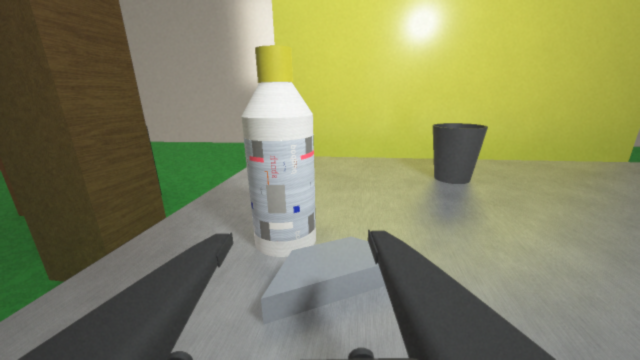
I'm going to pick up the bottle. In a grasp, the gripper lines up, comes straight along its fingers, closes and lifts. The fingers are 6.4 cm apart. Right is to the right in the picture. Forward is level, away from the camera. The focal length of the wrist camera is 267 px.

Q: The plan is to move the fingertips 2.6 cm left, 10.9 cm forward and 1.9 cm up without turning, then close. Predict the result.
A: It's held firmly, and lifts cleanly.

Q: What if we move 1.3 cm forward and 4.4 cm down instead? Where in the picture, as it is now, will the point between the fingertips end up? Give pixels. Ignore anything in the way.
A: (305, 293)

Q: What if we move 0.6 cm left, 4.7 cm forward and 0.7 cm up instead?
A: (295, 189)

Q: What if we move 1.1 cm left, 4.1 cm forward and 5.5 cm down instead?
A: (291, 278)
